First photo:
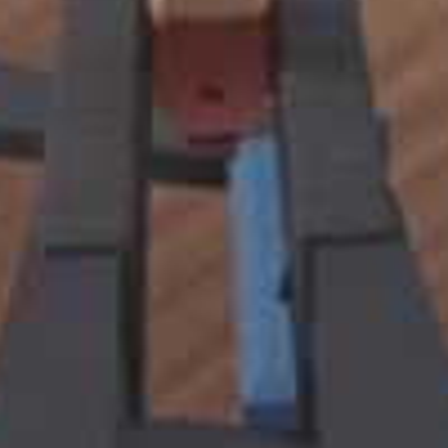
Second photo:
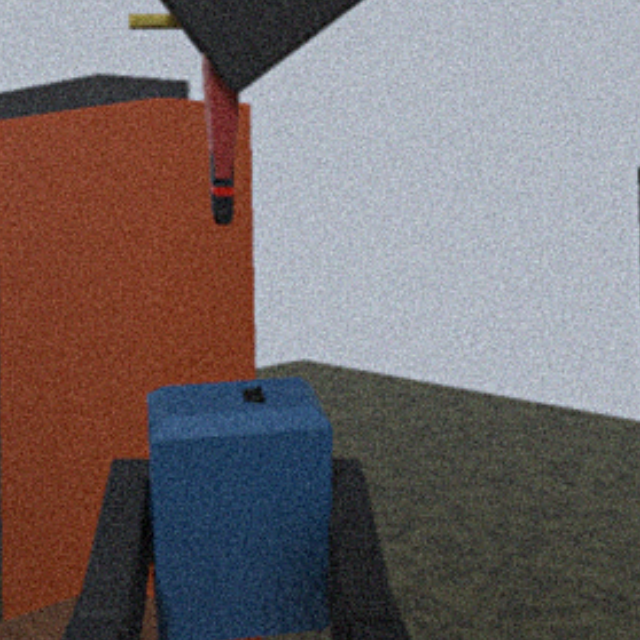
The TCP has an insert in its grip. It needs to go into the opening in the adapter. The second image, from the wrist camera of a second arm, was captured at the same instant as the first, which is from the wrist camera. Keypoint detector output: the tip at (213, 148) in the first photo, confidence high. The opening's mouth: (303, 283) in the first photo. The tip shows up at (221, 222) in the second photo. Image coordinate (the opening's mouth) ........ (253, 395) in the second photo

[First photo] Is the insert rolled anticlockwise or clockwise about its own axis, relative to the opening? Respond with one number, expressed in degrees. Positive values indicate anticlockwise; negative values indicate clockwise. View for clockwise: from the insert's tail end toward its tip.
-0.5
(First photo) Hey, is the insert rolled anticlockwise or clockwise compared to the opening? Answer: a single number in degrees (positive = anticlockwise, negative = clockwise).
-0.5
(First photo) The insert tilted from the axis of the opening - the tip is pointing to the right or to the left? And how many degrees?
0.0°
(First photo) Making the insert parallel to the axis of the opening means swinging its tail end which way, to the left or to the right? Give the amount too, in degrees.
0.0°
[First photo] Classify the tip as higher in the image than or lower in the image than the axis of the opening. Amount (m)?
Higher, 0.0046 m
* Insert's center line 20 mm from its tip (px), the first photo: (211, 70)
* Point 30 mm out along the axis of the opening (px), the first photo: (314, 196)
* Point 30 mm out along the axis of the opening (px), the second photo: (253, 175)
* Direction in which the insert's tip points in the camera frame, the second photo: [0.00, 0.98, 0.22]
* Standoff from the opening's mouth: 0.0264 m
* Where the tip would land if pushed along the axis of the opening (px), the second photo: (223, 427)
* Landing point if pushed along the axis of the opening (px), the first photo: (215, 230)
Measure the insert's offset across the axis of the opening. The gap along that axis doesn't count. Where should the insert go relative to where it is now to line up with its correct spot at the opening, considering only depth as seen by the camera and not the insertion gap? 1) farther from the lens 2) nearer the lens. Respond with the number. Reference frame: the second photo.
1
